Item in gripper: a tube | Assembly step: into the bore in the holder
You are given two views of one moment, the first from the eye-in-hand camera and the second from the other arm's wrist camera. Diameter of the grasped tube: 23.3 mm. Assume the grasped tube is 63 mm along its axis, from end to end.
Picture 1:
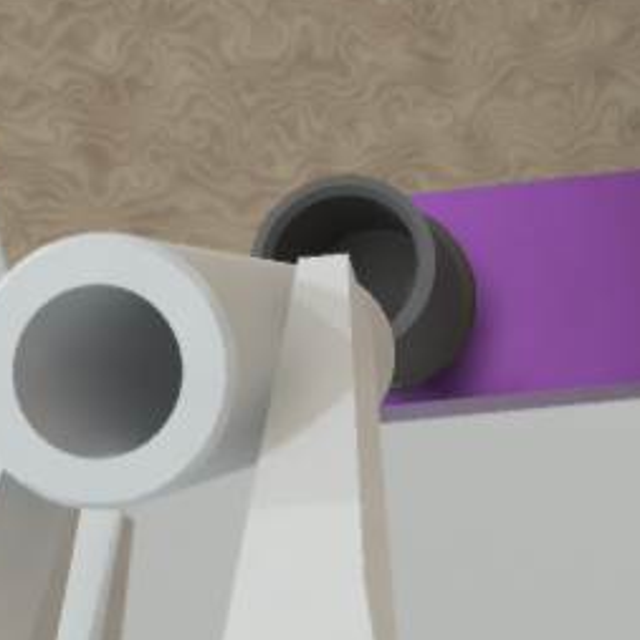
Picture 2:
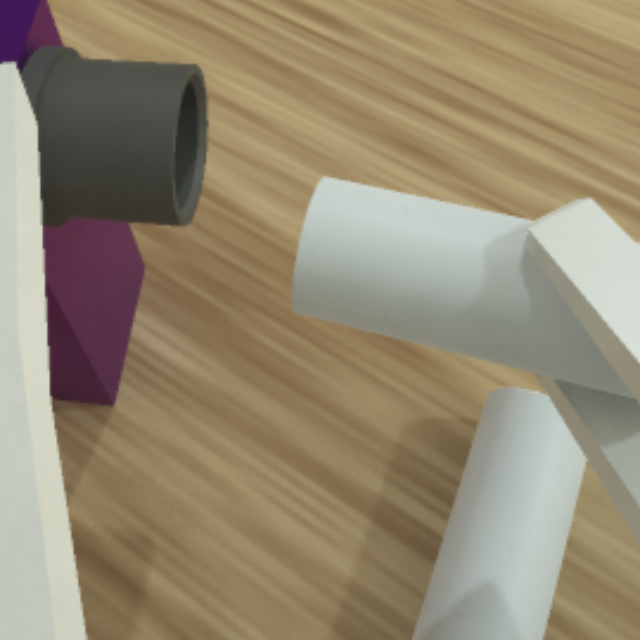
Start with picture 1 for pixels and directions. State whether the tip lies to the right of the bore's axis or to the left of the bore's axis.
Right

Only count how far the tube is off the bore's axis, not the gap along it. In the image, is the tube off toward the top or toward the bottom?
Bottom

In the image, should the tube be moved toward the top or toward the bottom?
Top

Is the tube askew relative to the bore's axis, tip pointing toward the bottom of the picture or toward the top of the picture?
Up

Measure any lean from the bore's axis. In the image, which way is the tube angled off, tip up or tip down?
Tip up
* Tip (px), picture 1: (308, 355)
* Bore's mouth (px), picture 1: (341, 265)
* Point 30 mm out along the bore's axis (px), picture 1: (283, 216)
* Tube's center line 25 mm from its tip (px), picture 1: (247, 359)
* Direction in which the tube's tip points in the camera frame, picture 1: [0.08, 0.03, 1.00]
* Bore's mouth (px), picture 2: (191, 145)
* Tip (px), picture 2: (311, 244)
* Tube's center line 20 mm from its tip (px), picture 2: (430, 272)
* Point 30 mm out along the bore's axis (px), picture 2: (356, 156)
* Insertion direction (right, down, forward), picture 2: [-0.98, -0.06, 0.18]
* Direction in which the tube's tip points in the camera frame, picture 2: [-0.94, -0.18, 0.28]
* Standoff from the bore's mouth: 23.8 mm
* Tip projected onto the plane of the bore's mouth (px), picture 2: (174, 233)
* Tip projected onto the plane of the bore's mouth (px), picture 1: (353, 377)

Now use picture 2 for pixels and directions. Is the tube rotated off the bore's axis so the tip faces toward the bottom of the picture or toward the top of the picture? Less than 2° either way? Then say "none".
Up

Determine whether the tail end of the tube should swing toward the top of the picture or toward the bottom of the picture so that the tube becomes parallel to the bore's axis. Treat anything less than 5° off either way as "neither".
Up
